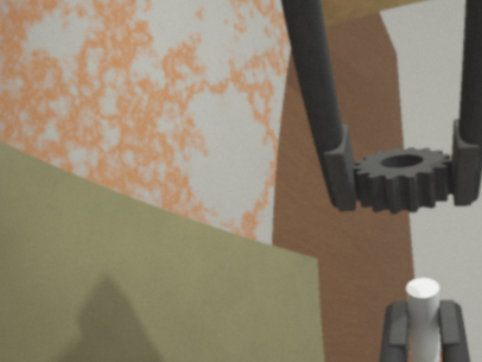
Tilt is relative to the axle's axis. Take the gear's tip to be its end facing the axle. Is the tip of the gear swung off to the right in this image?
Yes.
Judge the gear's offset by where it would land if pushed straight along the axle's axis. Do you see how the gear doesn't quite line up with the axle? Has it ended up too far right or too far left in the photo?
It's ended up too far left.
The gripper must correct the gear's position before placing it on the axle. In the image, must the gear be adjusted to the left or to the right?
To the right
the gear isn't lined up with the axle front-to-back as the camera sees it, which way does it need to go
forward, toward the camera
